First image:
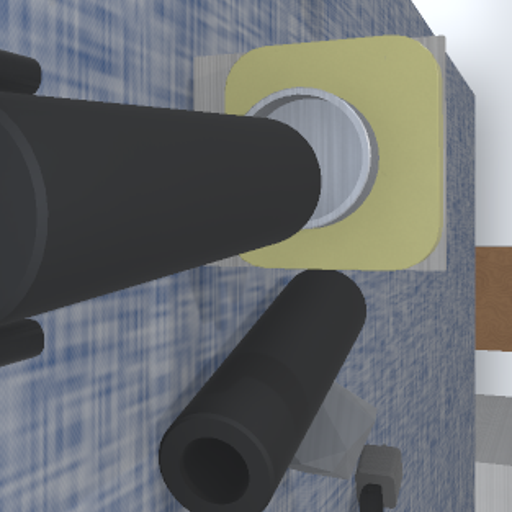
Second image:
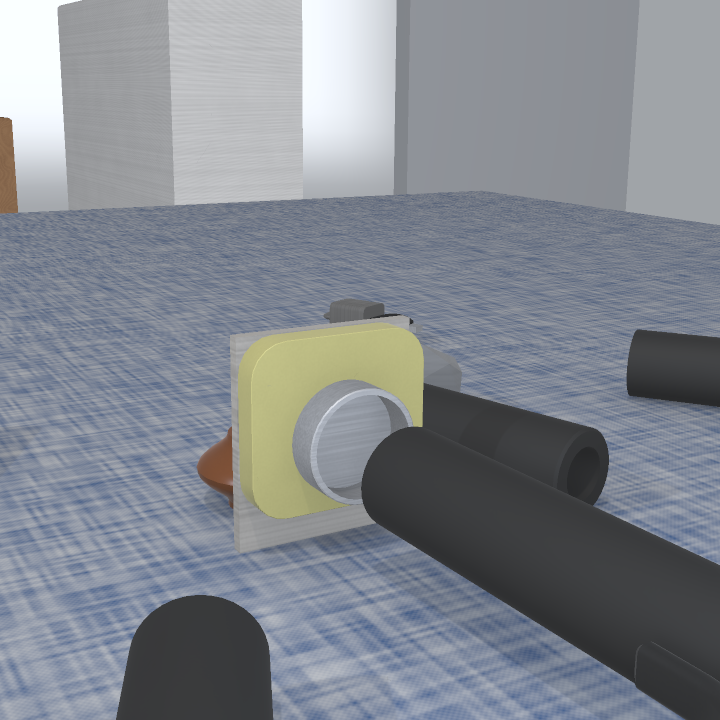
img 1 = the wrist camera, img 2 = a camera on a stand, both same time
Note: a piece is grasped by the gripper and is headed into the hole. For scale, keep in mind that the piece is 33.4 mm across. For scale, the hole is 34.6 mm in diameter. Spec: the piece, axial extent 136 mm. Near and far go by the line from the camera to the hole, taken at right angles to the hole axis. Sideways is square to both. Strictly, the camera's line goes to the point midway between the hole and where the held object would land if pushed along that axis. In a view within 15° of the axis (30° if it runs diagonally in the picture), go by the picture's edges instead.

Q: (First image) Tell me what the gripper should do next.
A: Tilt the piece's back end 3.0° toward the top of the picture, pivoting on its leading end. Shift the piece 7.4 mm toward the top of the picture and 5.8 mm toward the viewer. Then slide it straight in.
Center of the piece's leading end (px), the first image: [257, 182]
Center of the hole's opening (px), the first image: [297, 158]
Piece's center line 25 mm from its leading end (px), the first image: [224, 185]
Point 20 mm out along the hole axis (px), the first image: [276, 155]
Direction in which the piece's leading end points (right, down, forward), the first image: [0.48, -0.07, 0.88]
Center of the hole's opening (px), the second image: [364, 447]
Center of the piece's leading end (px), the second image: [405, 477]
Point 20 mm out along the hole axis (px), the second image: [398, 466]
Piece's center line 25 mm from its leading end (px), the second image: [455, 504]
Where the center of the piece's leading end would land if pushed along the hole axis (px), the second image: [381, 464]
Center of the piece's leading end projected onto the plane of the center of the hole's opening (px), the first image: [272, 183]

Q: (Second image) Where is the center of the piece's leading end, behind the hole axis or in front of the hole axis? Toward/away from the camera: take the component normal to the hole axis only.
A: Behind

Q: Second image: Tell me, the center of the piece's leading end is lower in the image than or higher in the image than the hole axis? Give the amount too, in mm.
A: 2.0 mm lower

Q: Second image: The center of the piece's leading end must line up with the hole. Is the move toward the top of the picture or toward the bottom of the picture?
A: Up

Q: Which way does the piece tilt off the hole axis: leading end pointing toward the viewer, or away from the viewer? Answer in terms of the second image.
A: Toward

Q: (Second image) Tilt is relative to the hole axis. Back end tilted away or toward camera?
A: away
